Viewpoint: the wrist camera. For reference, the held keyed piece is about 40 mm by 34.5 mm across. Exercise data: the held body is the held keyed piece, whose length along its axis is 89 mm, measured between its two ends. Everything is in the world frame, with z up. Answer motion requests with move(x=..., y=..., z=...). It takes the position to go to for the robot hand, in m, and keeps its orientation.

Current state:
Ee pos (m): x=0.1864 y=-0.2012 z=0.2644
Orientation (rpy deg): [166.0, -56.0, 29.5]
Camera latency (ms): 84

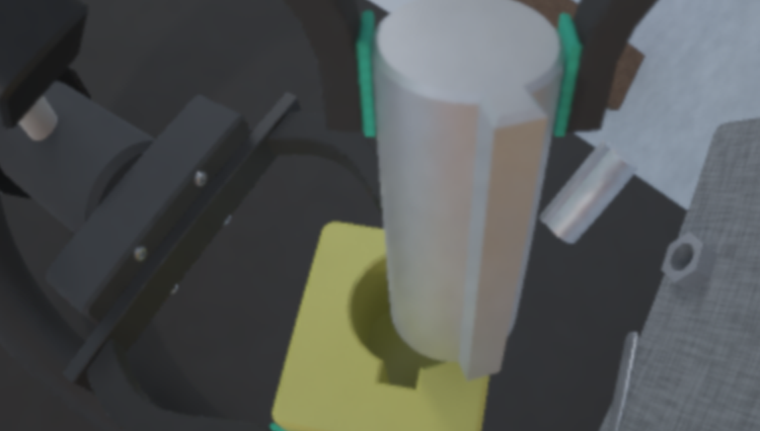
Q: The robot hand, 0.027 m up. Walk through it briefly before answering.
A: Now at x=0.1864 y=-0.2012 z=0.2644
Move by x=0.0000 y=0.0000 z=0.0270
x: 0.1864 + 0.0000 = 0.1864
y: -0.2012 + 0.0000 = -0.2012
z: 0.2644 + 0.0270 = 0.2914
Answer: move(x=0.1864, y=-0.2012, z=0.2914)
